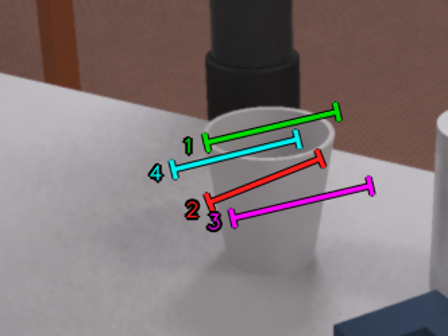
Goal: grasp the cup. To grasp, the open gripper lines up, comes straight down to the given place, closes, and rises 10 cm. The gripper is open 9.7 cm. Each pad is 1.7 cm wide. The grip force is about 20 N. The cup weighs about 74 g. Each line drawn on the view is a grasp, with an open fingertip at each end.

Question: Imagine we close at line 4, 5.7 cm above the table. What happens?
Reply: A finger catches its edge, and pushes it aside.
